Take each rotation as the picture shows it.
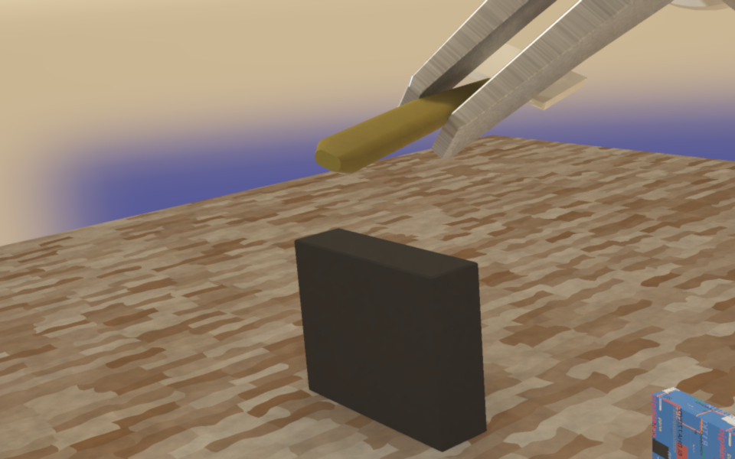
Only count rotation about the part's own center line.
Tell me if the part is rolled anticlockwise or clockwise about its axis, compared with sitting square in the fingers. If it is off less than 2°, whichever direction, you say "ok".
anticlockwise
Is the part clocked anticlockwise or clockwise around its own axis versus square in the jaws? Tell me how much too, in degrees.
18° anticlockwise
